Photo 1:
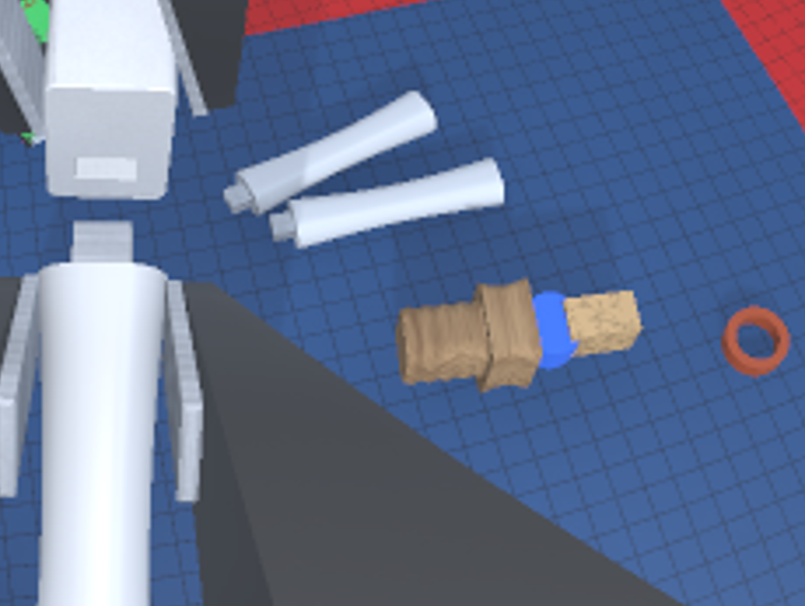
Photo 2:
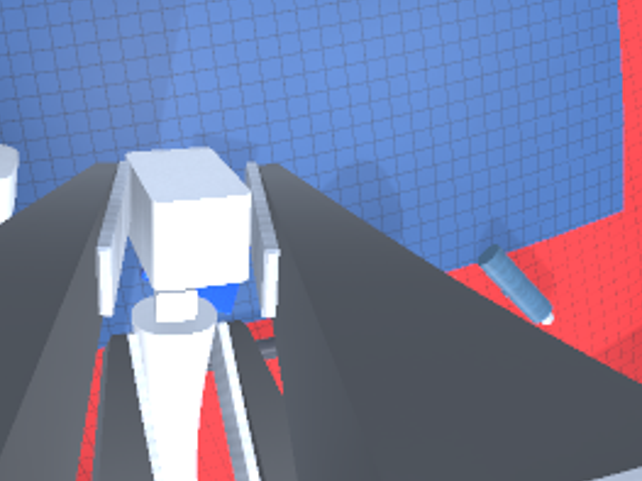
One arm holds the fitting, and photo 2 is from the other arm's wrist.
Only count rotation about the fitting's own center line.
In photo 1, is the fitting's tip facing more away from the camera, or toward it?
Away
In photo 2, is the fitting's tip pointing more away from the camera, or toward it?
Toward
